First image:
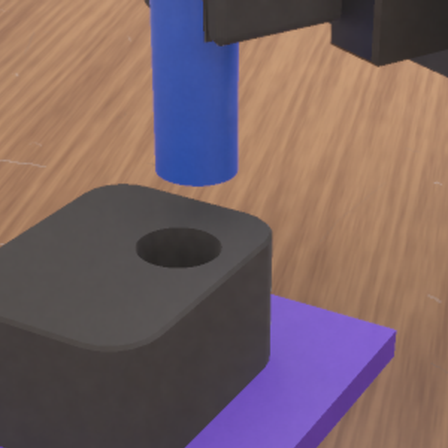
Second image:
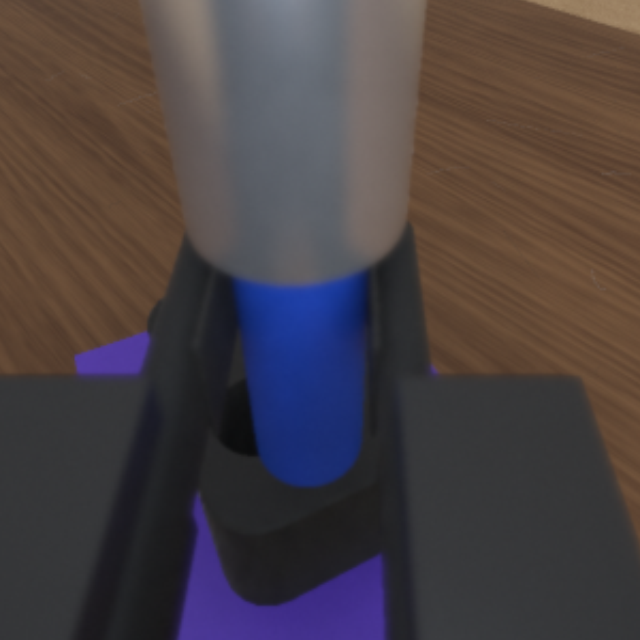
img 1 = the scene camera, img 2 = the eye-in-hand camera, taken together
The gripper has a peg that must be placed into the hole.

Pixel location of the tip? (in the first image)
[196, 169]
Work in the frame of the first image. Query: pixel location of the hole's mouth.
[178, 247]
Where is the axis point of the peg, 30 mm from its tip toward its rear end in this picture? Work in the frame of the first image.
[194, 27]
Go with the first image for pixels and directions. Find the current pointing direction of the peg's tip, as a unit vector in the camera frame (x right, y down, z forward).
[-0.04, 0.82, 0.58]
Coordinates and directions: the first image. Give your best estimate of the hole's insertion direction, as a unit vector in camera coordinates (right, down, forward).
[-0.04, 0.81, 0.59]
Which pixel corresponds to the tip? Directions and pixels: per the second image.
[309, 436]
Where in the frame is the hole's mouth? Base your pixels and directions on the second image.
[259, 413]
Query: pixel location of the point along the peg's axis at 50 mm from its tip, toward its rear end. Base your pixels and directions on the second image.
[296, 201]
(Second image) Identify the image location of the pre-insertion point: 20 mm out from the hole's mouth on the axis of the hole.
[248, 345]
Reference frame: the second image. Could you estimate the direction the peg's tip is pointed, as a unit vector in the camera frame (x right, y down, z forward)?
[-0.01, 0.77, 0.64]
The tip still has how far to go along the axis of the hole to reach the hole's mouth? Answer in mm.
10 mm
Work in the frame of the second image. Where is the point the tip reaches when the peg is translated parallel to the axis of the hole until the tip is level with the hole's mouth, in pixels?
[311, 469]
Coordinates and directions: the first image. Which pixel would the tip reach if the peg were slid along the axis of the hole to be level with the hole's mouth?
[197, 214]
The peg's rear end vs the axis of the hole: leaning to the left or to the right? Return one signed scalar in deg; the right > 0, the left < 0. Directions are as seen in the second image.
0
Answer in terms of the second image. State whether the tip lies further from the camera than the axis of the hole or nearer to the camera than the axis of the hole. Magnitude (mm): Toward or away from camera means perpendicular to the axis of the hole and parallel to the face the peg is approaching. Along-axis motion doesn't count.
Nearer, 13 mm
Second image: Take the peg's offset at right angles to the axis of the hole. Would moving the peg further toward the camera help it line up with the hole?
No
